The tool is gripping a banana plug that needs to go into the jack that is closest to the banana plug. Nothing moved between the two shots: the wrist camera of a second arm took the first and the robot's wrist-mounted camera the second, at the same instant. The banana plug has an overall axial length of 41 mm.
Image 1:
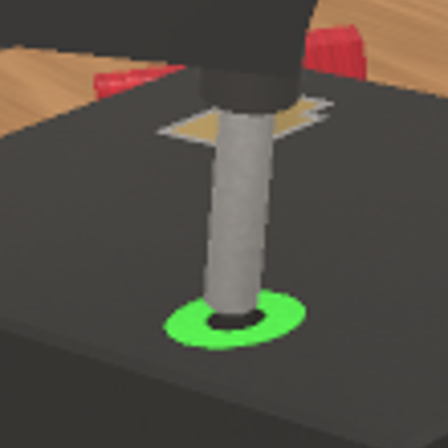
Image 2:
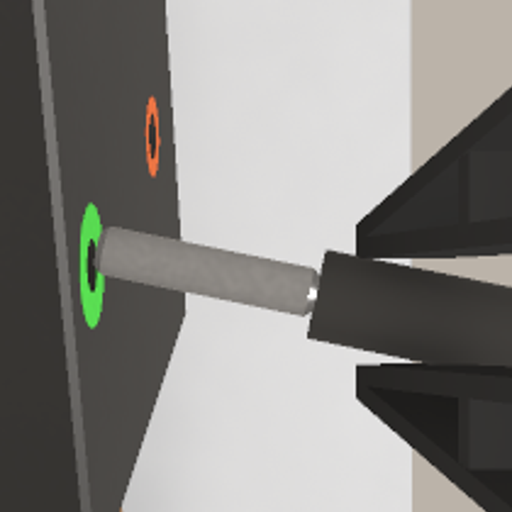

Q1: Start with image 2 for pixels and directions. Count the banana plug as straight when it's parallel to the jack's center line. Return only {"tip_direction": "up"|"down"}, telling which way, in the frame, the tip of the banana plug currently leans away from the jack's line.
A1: {"tip_direction": "up"}
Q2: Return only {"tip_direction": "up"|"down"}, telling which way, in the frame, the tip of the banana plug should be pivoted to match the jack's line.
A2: {"tip_direction": "down"}
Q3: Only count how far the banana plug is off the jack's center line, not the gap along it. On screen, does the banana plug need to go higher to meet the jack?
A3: No
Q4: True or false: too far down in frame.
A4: False
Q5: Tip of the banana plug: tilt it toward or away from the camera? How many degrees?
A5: Away, 5°
